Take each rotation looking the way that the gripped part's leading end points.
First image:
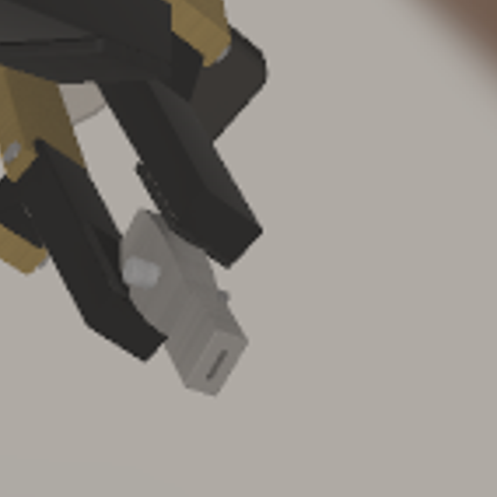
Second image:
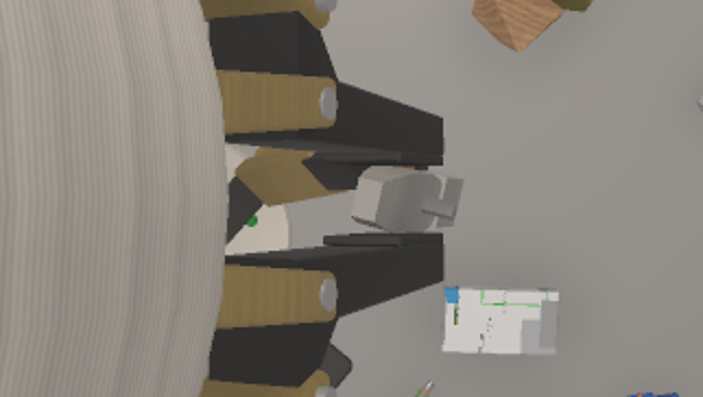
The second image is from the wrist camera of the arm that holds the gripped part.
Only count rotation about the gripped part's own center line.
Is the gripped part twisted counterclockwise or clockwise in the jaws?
Clockwise
